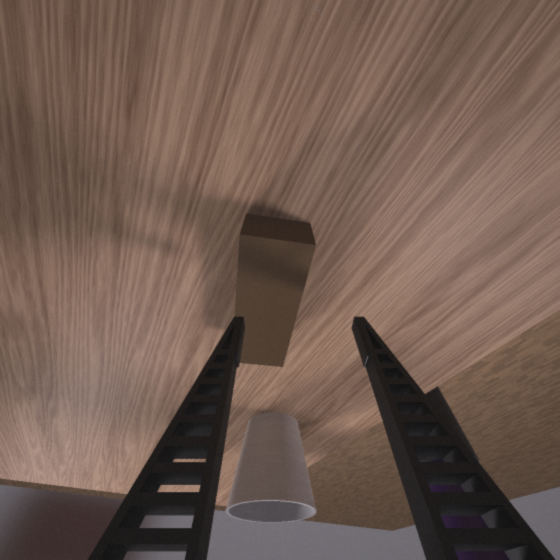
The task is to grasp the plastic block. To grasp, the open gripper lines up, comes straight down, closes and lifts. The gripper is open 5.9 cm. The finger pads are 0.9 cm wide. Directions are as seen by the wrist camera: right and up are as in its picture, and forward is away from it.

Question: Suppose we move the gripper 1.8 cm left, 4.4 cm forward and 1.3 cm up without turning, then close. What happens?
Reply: It's held firmly, and lifts cleanly.

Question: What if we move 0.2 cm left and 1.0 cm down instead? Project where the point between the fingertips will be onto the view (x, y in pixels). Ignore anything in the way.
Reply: (294, 340)

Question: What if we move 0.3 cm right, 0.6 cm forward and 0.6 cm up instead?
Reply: (303, 310)
